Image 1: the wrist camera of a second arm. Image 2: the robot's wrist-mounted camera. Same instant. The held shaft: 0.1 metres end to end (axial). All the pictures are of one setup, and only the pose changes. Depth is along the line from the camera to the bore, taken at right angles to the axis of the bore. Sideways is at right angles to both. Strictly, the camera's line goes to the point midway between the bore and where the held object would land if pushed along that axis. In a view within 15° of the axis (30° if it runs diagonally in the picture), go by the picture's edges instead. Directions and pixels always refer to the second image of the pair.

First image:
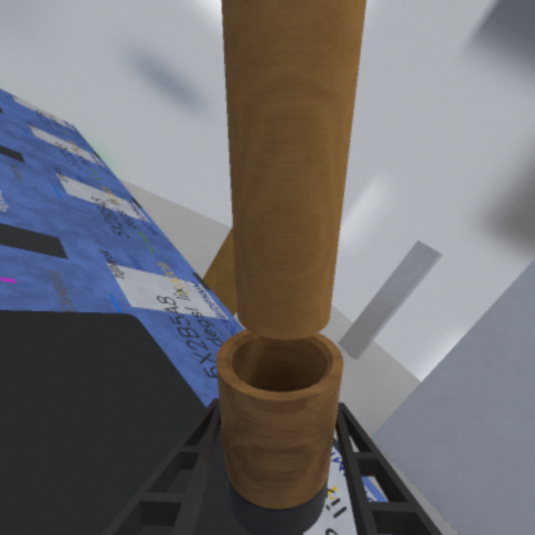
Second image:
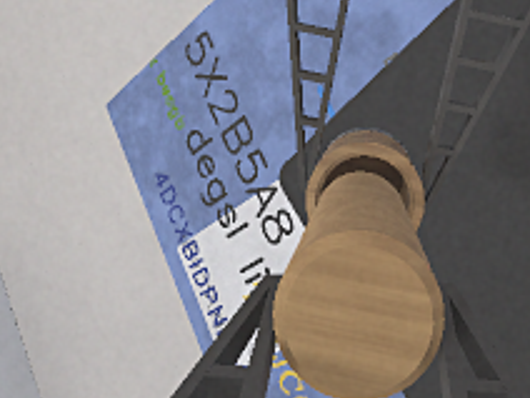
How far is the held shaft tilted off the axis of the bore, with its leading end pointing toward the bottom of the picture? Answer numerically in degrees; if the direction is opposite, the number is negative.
3
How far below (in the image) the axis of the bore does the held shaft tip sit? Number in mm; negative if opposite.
2.1

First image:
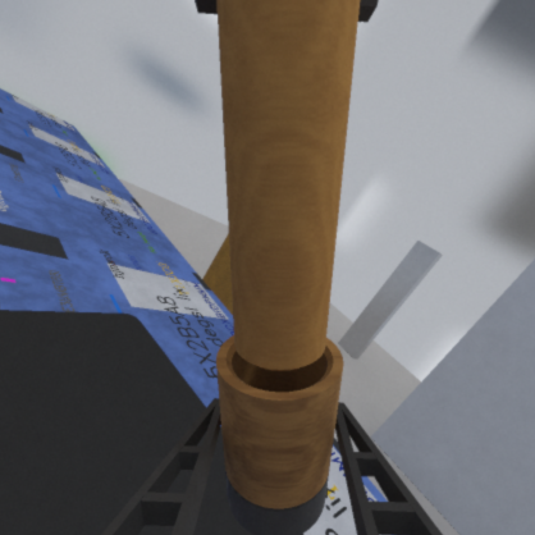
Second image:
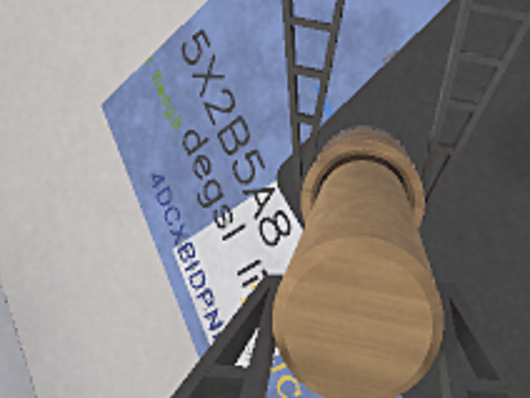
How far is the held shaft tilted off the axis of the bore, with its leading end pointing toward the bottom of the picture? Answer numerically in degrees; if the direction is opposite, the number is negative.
0
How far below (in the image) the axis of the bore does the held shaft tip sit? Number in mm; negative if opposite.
0.0

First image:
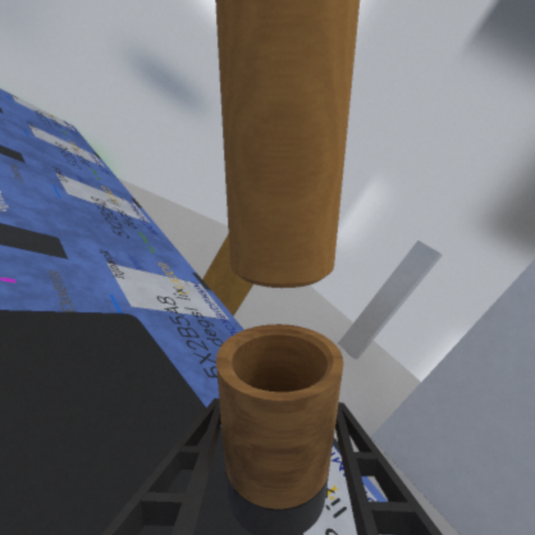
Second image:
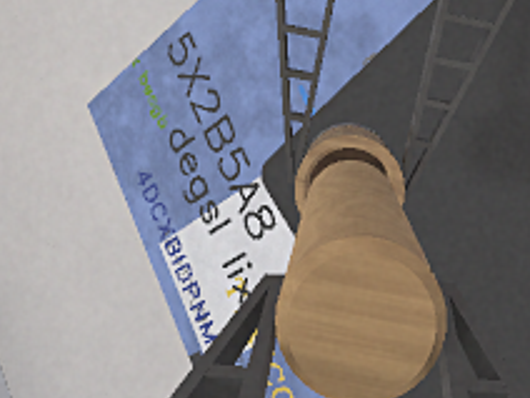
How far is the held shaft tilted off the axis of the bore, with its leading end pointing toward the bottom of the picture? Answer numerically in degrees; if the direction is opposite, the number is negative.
0
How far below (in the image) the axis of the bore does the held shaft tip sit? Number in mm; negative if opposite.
-0.9

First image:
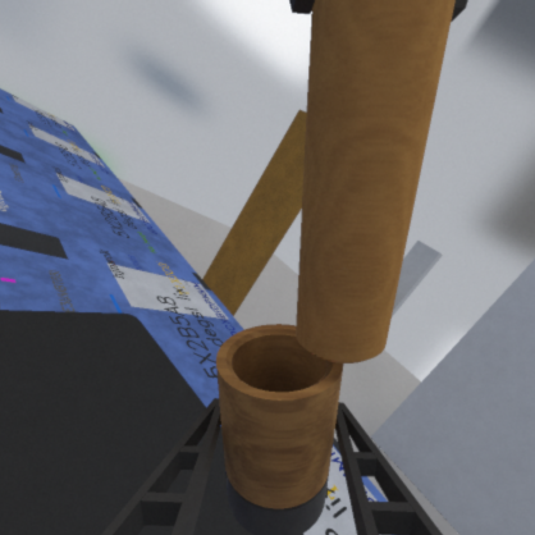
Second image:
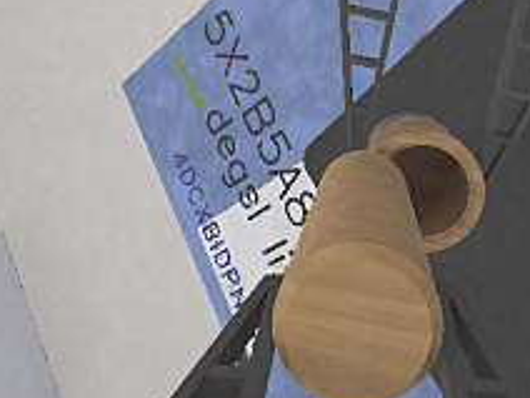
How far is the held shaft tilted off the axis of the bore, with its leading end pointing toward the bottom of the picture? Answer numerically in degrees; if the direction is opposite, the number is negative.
0
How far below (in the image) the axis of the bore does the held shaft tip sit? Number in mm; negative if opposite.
-0.6

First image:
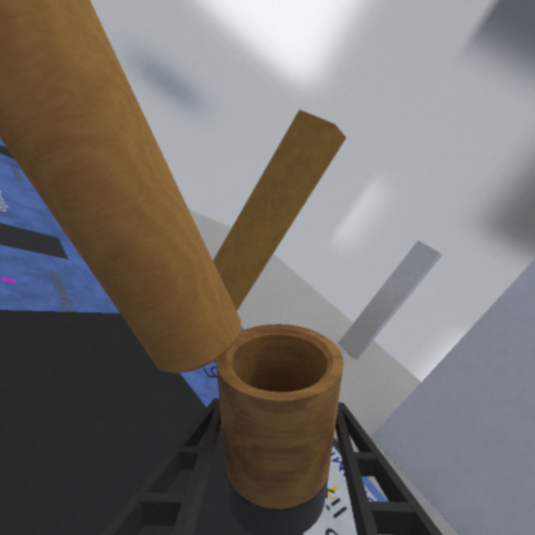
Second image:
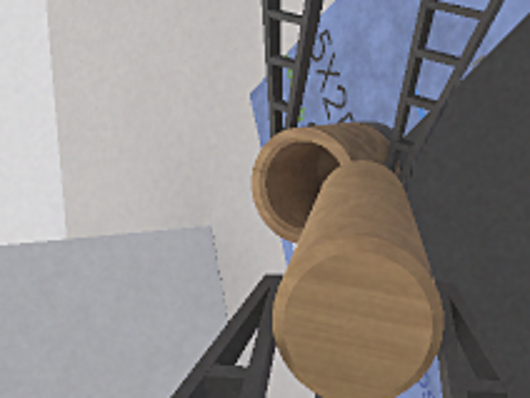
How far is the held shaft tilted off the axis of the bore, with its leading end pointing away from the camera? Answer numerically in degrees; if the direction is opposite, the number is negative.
18
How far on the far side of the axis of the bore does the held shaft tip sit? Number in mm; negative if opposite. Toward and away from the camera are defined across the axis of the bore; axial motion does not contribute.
-20.7

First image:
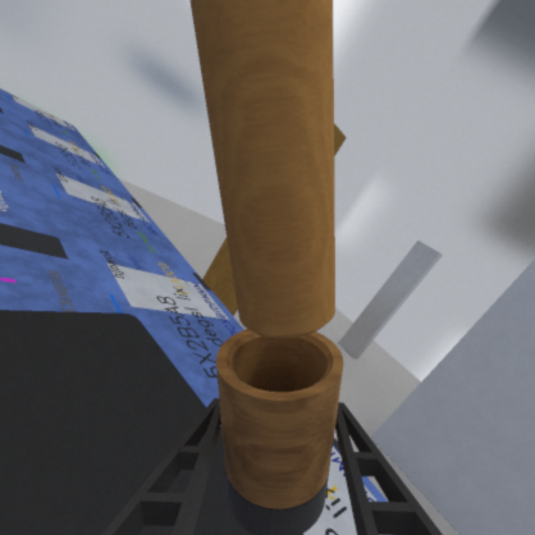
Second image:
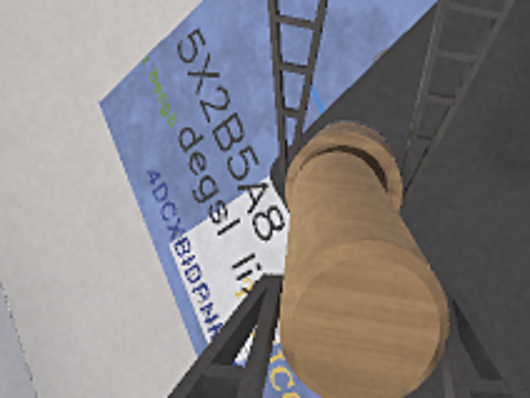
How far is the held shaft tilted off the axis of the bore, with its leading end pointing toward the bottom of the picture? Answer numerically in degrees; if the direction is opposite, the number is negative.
-2
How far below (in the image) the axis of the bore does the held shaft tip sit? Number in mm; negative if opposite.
-1.3
